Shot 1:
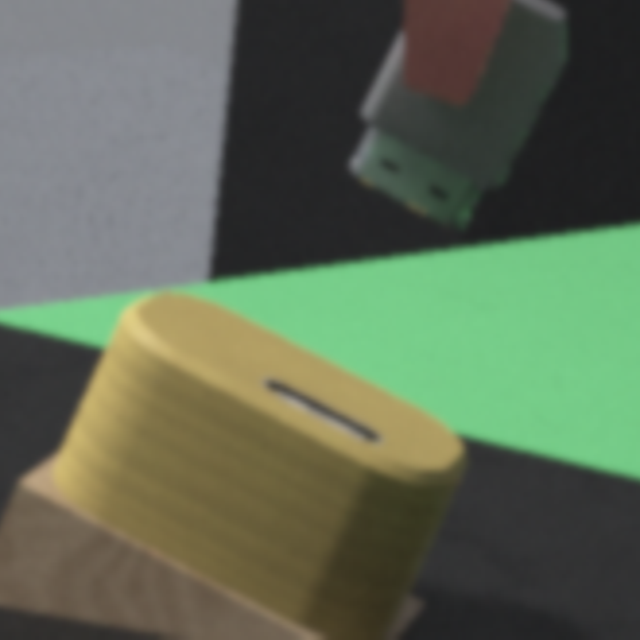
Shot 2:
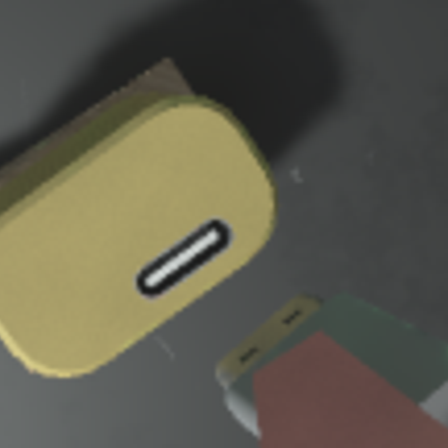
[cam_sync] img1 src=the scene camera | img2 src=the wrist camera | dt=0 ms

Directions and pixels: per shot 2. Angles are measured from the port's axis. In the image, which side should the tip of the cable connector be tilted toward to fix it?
Right
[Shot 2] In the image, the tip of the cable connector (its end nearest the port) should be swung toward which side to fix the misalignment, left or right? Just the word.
right
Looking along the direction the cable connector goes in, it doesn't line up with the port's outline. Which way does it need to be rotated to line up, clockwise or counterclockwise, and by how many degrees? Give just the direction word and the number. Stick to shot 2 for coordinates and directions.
clockwise 4
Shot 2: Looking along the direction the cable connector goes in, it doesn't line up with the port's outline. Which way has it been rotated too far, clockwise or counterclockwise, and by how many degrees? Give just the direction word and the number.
counterclockwise 4
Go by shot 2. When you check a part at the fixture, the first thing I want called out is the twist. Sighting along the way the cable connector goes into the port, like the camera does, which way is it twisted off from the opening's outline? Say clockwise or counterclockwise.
counterclockwise
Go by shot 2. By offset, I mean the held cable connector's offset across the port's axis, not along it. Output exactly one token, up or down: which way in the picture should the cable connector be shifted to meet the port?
up
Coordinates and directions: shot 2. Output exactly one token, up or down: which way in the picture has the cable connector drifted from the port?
down
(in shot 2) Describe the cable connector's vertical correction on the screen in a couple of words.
Move it up
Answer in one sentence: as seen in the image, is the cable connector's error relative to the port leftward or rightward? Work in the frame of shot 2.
Its error is rightward.
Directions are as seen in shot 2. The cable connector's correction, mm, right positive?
-3 mm
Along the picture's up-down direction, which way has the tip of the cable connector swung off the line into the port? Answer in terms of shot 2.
Upward
